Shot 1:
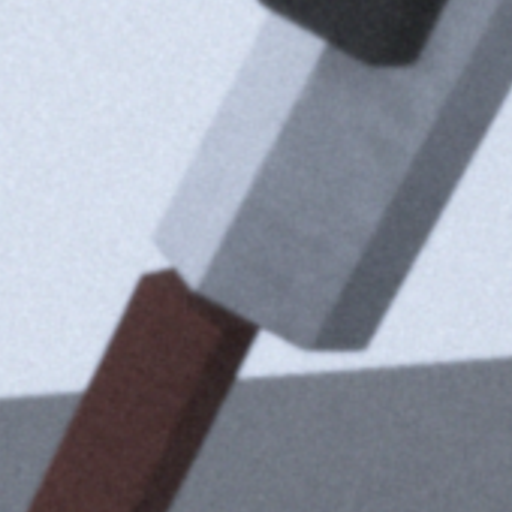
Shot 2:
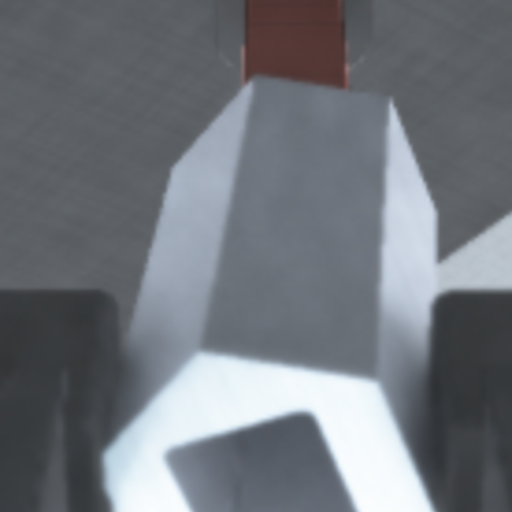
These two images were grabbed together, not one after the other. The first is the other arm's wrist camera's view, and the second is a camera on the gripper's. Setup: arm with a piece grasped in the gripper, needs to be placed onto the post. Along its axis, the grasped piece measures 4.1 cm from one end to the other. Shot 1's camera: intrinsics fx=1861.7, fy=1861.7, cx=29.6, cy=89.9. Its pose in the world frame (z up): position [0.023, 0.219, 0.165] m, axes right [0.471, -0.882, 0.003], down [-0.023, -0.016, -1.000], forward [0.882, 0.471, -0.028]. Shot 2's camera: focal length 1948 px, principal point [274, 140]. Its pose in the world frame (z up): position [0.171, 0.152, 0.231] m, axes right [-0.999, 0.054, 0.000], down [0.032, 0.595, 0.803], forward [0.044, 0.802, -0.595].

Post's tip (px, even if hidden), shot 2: [298, 220]

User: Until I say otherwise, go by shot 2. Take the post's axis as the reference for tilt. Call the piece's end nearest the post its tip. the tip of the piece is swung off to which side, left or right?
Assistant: right
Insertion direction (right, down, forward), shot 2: [0.00, -0.44, 0.90]
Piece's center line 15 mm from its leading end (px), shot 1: [336, 147]

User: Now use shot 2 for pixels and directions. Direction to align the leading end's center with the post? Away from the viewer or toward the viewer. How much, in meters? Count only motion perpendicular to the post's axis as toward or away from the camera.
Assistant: 0.0045 m away

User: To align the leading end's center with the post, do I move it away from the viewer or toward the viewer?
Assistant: Away
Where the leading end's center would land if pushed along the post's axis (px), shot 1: [242, 323]
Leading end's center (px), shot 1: [256, 296]
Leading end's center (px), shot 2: [304, 187]
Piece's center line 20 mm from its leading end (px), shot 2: [287, 318]
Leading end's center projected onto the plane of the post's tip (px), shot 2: [304, 171]

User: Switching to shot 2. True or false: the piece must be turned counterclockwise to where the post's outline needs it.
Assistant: False
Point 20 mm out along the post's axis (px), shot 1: [302, 99]

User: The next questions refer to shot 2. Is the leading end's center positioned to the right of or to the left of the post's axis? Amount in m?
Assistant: 0.0006 m right
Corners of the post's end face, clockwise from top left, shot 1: [137, 274], [186, 263], [269, 317], [224, 331]
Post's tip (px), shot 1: [204, 296]

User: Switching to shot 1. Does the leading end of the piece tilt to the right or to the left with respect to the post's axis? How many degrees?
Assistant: 2° left

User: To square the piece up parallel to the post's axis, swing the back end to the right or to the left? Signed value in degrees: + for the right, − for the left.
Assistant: -2
